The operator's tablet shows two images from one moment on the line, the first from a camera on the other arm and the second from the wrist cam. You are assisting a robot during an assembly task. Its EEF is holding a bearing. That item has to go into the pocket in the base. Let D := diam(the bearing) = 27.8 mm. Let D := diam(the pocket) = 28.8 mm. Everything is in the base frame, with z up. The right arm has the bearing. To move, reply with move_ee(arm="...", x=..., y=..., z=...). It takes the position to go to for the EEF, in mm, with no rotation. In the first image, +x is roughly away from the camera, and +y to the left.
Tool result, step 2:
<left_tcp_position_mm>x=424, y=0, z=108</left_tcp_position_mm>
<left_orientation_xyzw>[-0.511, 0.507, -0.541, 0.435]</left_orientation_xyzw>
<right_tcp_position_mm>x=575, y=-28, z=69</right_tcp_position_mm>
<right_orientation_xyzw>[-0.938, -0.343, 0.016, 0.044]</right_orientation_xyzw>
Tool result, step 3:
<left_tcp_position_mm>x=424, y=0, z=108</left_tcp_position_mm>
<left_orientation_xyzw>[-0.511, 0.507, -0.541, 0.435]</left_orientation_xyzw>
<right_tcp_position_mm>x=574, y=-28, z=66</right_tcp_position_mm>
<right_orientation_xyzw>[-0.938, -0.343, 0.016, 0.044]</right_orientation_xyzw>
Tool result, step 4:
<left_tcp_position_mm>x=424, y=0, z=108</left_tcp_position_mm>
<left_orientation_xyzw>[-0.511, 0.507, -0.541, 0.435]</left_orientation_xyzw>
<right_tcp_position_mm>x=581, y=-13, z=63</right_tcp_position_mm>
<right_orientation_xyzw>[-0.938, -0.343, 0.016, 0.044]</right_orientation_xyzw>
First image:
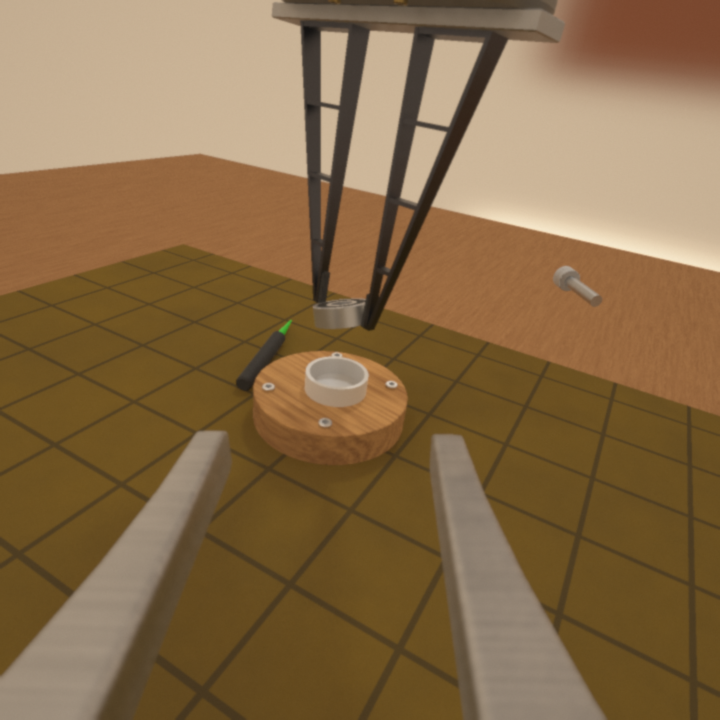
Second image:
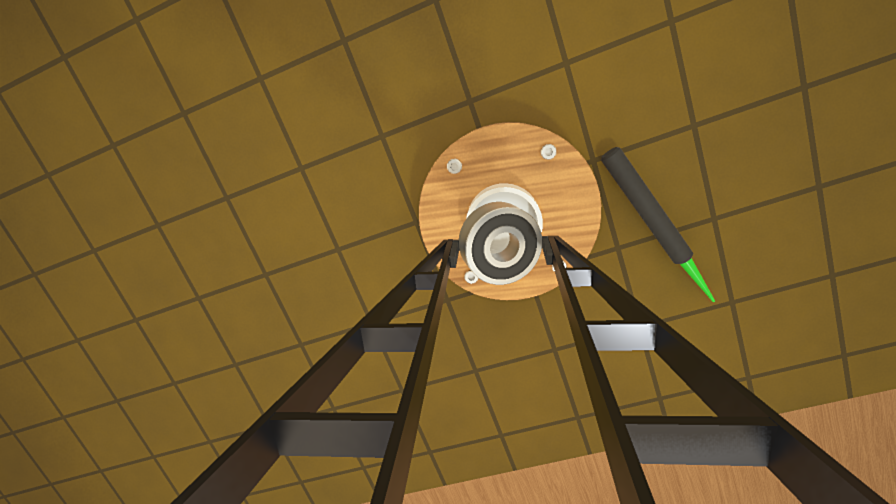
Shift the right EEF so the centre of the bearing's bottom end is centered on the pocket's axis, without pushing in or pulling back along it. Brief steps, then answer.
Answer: Now at x=581, y=-13, z=63
Move by x=4, y=0, z=0
x: 581 + 4 = 585
y: -13 + 0 = -13
z: 63 + 0 = 63
So: move_ee(arm="right", x=585, y=-13, z=63)
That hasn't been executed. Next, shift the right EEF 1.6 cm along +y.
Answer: move_ee(arm="right", x=581, y=3, z=63)
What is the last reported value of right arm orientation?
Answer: [-0.938, -0.343, 0.016, 0.044]
